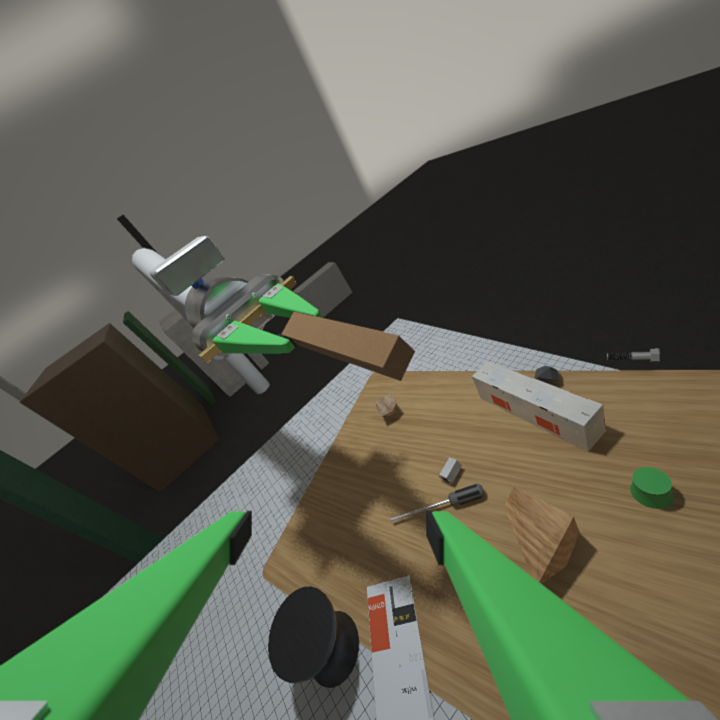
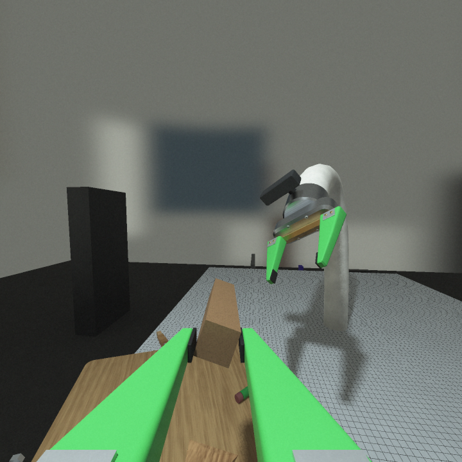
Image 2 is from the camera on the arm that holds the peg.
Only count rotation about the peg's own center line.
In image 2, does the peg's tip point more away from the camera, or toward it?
away

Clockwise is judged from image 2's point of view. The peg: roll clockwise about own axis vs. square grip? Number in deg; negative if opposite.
19.6

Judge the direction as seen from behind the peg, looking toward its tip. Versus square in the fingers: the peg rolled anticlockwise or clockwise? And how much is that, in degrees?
19.6° clockwise
